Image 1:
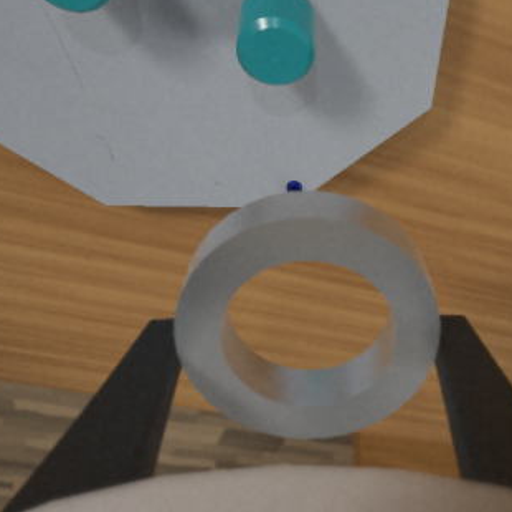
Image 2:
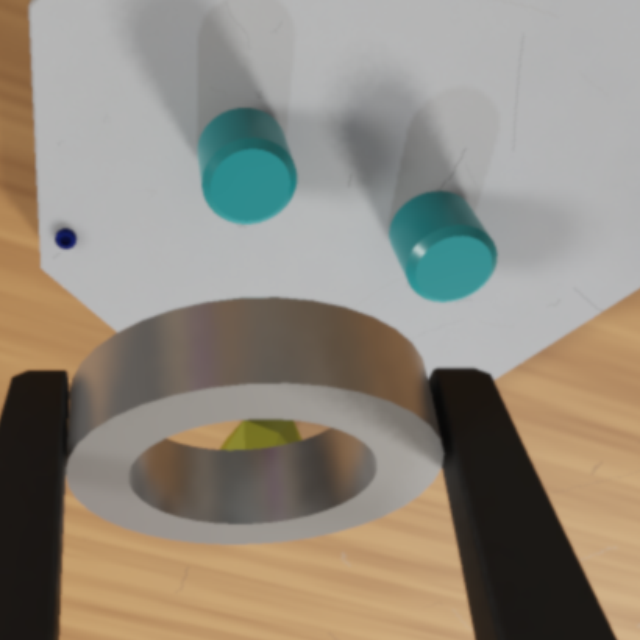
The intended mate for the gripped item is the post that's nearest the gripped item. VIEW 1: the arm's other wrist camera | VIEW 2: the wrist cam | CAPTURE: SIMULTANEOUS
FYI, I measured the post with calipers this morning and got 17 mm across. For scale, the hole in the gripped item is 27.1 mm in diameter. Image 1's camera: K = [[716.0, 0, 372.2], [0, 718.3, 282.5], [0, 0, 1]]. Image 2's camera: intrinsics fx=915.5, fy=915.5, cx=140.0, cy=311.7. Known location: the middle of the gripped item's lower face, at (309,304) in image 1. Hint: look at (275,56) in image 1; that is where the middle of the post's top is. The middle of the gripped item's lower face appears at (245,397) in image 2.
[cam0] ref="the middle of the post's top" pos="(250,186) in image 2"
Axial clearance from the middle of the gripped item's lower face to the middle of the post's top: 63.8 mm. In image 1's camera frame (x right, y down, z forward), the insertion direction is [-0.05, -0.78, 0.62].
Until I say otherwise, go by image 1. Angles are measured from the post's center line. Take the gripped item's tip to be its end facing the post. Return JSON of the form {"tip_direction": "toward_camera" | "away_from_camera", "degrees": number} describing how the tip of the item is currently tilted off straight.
{"tip_direction": "away_from_camera", "degrees": 21}
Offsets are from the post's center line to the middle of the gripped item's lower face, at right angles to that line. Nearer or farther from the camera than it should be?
farther
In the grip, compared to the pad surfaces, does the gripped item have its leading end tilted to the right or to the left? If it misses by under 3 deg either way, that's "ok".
ok
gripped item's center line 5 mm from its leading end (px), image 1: (309,320)
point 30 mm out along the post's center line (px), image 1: (269,149)
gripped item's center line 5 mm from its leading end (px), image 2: (248,436)
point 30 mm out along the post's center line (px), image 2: (271,275)
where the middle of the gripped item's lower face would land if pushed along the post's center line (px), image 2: (208,164)
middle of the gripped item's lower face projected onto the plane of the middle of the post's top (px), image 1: (310,73)
